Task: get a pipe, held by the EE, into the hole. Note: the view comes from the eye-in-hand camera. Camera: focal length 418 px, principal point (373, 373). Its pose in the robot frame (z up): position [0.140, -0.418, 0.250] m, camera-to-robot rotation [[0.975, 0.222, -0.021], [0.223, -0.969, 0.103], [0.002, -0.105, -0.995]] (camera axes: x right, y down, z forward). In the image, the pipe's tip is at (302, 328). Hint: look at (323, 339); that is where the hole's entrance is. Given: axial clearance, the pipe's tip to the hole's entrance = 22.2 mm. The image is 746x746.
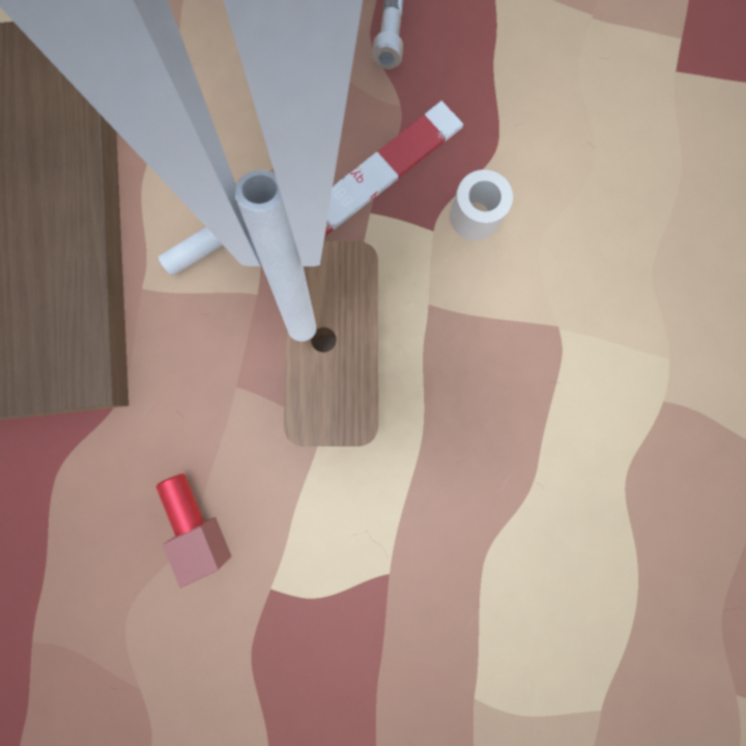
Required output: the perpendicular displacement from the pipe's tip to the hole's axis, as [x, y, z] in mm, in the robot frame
[5.6, 0.9, 0.0]

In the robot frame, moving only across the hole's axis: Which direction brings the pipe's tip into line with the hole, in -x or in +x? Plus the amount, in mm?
+x, 5.6 mm

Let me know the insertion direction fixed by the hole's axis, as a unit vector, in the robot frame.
[0.00, 0.00, -1.00]

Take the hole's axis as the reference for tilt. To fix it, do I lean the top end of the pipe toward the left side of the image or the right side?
Left side

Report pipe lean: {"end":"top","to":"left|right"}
{"end":"top","to":"right"}

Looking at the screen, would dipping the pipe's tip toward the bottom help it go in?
No

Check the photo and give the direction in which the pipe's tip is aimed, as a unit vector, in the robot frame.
[0.01, -0.20, -0.98]

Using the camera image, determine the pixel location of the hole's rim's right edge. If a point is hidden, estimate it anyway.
(336, 339)

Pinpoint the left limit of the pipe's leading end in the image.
(287, 327)

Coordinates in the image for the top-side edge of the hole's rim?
(323, 326)

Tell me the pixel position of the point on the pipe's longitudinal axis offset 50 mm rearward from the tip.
(279, 253)

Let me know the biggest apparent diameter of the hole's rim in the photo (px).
26 px

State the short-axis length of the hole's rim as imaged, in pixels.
25 px

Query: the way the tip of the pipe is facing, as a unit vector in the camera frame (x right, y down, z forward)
[-0.04, 0.30, 0.95]

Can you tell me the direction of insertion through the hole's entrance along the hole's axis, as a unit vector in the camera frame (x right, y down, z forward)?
[0.00, 0.10, 0.99]

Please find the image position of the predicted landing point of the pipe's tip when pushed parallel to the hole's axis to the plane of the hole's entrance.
(310, 338)

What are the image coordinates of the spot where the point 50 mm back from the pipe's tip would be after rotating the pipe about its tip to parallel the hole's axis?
(270, 287)

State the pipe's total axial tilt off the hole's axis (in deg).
11.4°
